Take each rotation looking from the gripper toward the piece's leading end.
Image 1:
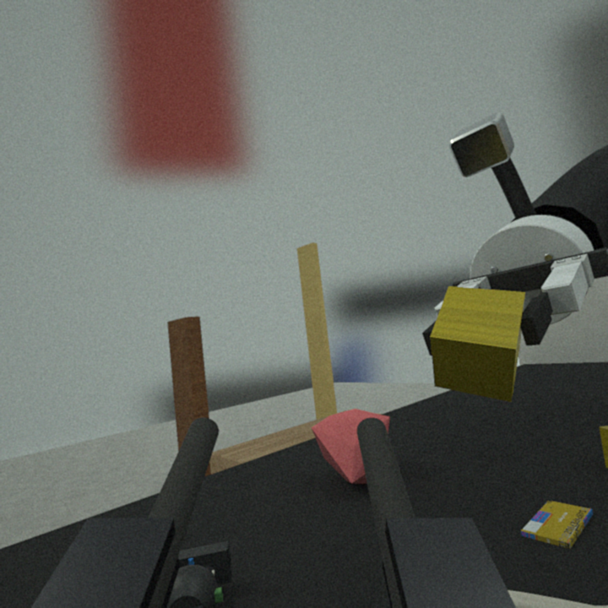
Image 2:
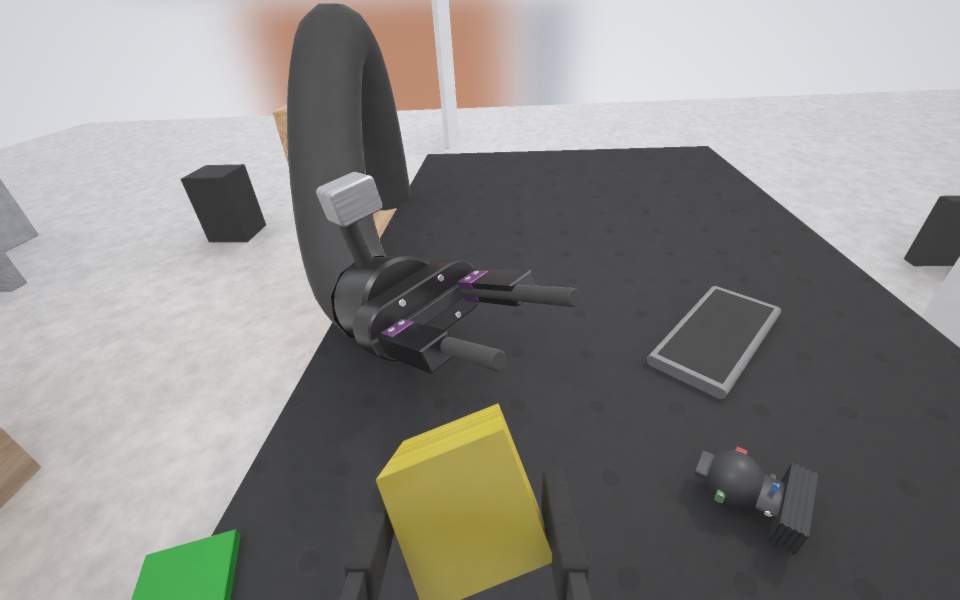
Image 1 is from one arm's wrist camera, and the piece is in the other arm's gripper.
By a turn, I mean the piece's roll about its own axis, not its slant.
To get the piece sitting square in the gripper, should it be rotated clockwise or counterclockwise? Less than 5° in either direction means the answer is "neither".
clockwise
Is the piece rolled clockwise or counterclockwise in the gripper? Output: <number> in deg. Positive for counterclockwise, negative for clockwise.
21
